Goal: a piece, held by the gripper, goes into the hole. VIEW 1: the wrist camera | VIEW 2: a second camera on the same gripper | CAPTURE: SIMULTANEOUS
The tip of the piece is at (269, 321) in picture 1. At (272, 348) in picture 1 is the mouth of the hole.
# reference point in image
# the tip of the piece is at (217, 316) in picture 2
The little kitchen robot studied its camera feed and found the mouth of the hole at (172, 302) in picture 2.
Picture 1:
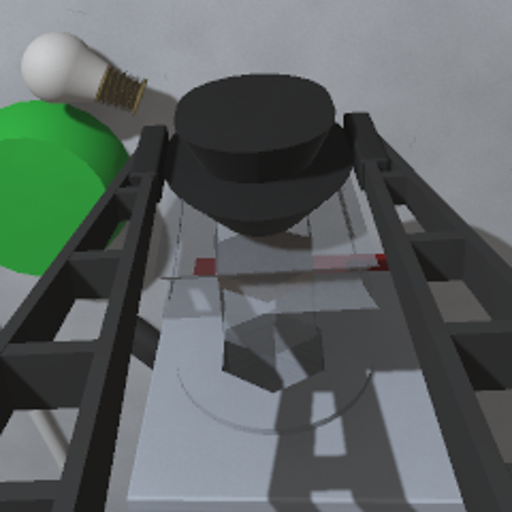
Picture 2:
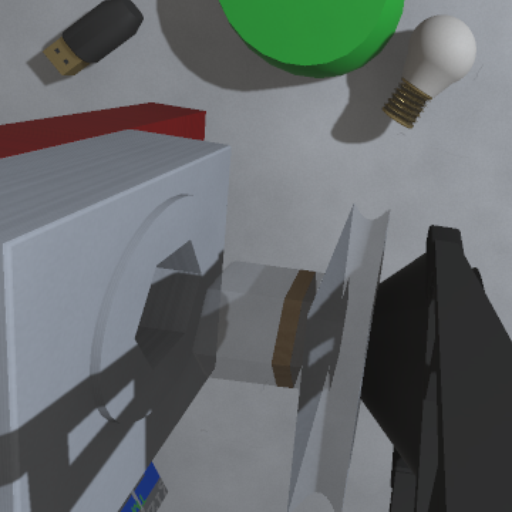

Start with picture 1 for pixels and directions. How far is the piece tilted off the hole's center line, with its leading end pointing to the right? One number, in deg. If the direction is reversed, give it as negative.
0

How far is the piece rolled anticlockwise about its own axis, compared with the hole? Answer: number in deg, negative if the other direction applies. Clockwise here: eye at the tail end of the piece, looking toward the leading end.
3

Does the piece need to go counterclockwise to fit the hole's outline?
No

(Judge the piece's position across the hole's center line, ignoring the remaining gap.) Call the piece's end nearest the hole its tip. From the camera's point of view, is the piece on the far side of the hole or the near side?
The near side

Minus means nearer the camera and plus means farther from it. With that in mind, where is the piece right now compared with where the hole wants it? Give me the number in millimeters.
-3.7 mm

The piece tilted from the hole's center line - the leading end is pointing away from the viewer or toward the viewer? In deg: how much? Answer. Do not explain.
1° toward
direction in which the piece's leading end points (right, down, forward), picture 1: [0.09, 0.93, 0.36]
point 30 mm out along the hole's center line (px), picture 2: (300, 320)
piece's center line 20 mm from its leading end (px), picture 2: (305, 328)
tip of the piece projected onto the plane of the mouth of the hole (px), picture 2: (163, 309)
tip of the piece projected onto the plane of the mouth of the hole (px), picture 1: (271, 359)
